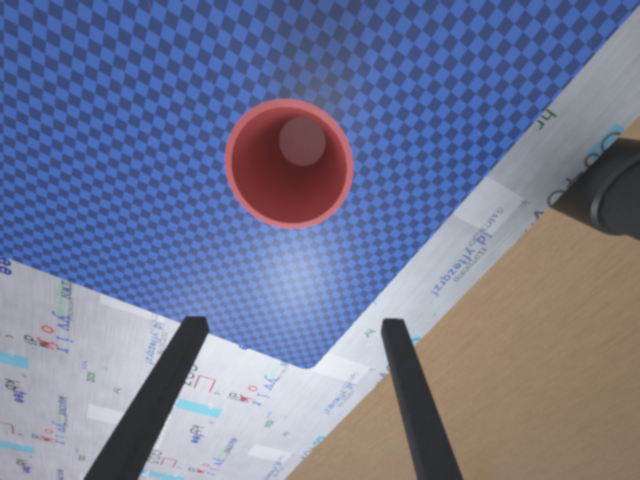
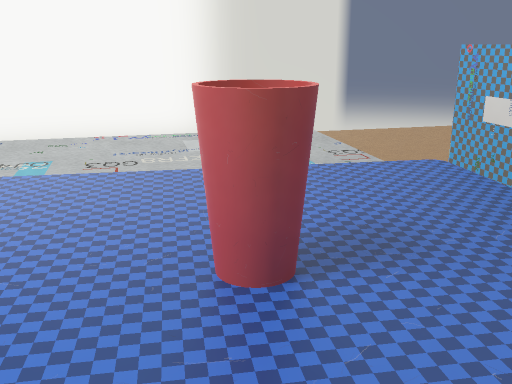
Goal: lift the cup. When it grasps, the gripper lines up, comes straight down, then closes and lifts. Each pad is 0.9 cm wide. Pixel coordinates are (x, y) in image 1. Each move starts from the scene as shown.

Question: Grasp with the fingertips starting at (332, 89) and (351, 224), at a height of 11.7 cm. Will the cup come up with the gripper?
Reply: No.

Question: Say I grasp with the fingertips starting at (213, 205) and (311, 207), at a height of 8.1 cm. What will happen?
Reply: A finger hits the cup on the way in.
